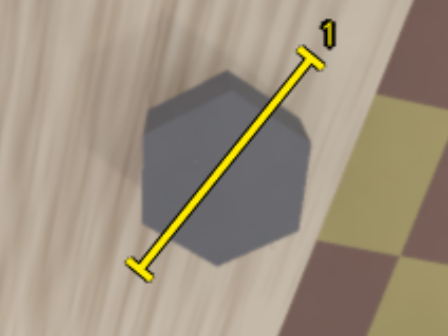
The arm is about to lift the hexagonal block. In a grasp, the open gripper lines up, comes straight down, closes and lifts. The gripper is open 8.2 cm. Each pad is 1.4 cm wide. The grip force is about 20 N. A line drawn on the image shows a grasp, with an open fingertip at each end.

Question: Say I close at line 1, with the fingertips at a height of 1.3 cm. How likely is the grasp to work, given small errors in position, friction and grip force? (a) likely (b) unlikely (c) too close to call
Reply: a
